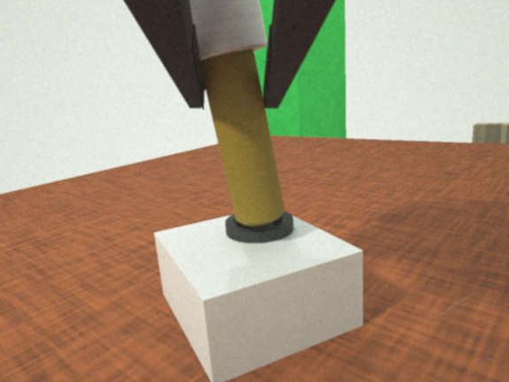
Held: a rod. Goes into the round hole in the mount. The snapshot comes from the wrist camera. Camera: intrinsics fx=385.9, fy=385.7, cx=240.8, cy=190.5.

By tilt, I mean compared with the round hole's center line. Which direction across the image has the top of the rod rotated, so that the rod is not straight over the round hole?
Left

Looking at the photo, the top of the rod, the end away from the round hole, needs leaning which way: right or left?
right

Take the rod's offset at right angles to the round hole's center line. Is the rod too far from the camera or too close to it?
Too close to the camera, by 12.9 mm.

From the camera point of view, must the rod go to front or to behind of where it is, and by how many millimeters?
To behind, 12.9 mm

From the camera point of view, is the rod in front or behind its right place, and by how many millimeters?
In front, 12.9 mm

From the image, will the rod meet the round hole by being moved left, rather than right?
Yes

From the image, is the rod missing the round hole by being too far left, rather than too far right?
No

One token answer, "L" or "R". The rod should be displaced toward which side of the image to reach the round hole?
L
